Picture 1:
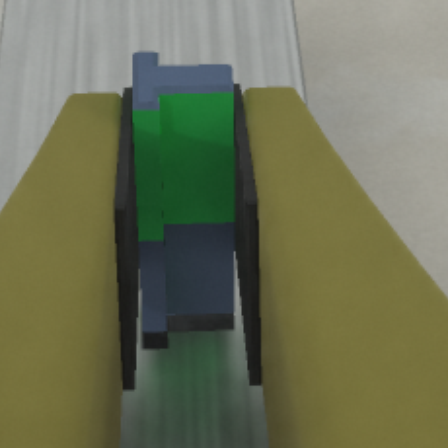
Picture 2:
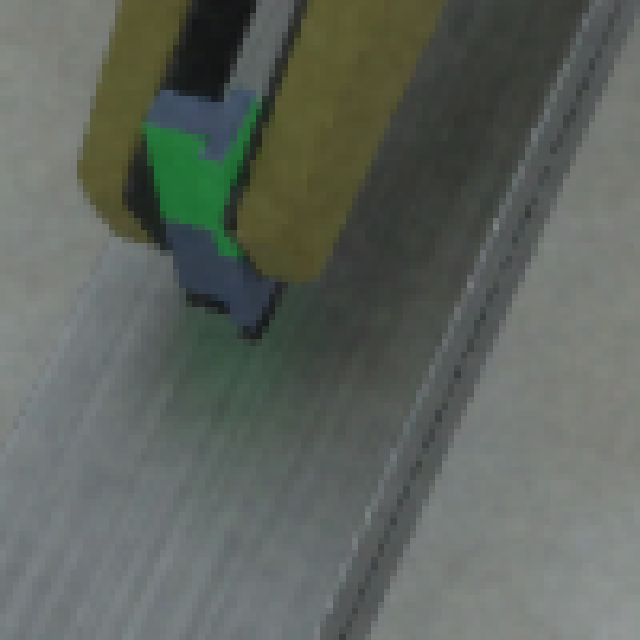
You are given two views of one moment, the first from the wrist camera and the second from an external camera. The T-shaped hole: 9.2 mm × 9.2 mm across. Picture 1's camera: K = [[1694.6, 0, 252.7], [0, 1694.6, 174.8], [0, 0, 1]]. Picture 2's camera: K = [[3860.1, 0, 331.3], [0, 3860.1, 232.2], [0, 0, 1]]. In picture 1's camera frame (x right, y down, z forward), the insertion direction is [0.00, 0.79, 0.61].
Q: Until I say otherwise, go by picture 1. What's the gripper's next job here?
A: It's lined up and straight, so push it straight in.
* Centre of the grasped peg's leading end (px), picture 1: [188, 303]
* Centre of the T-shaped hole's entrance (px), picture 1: [187, 316]
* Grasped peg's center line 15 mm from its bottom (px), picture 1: [185, 182]
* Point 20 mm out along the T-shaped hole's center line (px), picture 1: [182, 153]
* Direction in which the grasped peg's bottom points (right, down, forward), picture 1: [-0.01, 0.79, 0.61]
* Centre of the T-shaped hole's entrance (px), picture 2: [232, 295]
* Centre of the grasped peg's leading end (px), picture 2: [229, 285]
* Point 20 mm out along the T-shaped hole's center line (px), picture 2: [208, 170]
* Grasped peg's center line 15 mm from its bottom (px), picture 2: [210, 192]
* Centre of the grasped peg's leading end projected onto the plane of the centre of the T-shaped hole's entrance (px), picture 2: [231, 295]
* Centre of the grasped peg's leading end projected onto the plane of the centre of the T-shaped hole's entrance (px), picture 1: [188, 315]
